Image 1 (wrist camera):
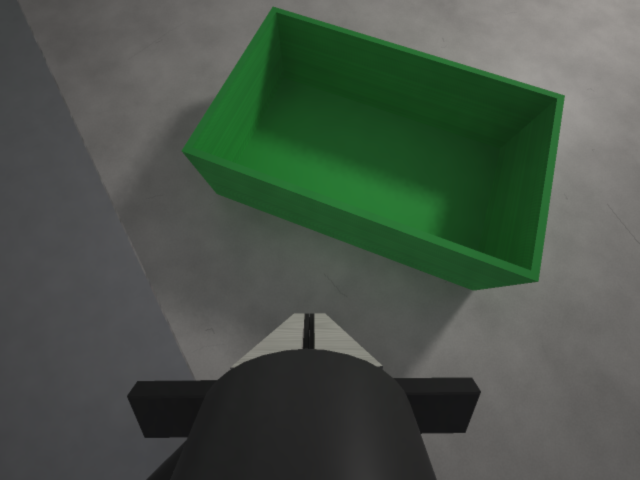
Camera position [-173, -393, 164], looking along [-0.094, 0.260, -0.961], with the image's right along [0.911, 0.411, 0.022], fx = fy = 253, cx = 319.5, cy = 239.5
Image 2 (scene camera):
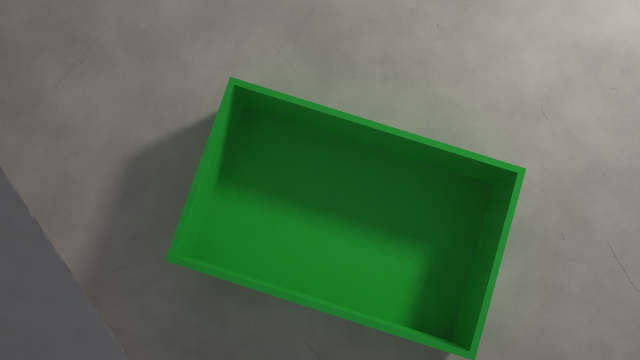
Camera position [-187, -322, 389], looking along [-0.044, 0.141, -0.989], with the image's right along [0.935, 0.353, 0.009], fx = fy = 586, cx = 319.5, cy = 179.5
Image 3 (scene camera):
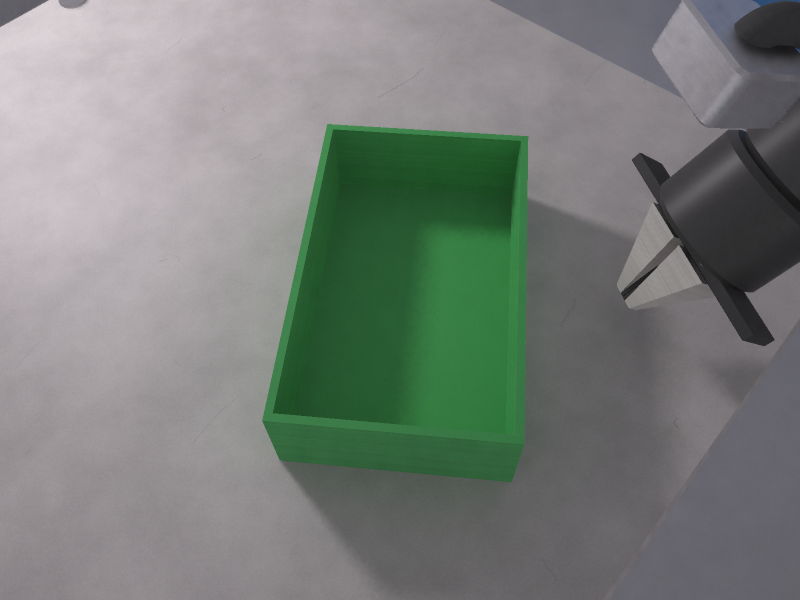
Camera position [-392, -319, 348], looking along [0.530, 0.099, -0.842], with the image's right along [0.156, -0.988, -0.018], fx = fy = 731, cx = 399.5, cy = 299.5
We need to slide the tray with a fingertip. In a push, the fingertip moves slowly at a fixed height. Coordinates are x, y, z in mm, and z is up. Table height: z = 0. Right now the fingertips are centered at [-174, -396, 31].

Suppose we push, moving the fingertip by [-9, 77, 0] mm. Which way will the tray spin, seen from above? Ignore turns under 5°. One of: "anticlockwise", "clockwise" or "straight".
straight
